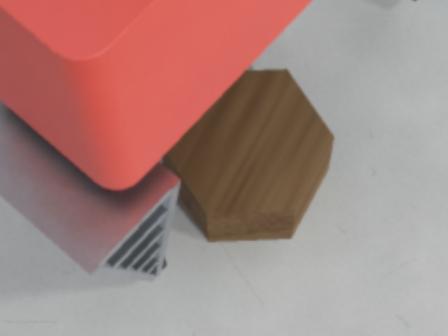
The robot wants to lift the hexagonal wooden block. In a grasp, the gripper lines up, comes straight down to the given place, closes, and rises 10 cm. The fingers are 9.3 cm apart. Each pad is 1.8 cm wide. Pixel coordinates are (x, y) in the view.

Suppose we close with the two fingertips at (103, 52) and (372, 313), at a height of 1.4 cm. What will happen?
It's held firmly, and lifts cleanly.
